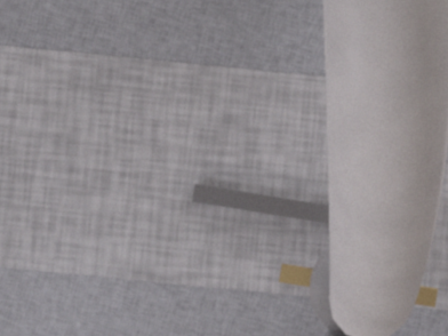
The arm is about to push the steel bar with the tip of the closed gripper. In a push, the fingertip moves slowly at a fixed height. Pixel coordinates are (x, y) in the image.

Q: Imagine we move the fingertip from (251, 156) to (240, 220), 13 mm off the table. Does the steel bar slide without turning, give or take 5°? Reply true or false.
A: false
